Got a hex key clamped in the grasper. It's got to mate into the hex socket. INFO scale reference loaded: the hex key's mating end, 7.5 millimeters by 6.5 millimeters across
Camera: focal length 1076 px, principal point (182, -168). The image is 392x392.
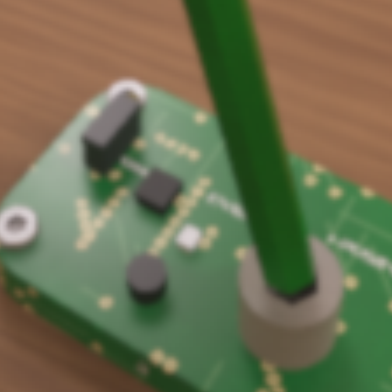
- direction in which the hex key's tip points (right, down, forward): [0.23, 0.87, 0.44]
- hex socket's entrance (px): (291, 277)
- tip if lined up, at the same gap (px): (291, 272)
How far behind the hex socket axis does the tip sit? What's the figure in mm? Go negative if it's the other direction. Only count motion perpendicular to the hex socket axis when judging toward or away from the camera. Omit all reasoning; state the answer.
0.0
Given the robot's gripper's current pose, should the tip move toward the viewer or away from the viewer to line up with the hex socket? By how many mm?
0.0 mm
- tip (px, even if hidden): (290, 272)
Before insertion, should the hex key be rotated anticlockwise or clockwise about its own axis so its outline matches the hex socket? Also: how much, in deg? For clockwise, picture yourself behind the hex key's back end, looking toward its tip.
anticlockwise, 2.7°
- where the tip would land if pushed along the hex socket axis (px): (289, 277)
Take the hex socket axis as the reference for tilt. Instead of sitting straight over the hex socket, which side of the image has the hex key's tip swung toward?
Right
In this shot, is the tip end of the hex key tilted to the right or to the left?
It's tilted to the right.
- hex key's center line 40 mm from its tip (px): (223, 30)
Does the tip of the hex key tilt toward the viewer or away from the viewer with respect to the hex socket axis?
toward
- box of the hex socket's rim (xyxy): [264, 251, 318, 304]
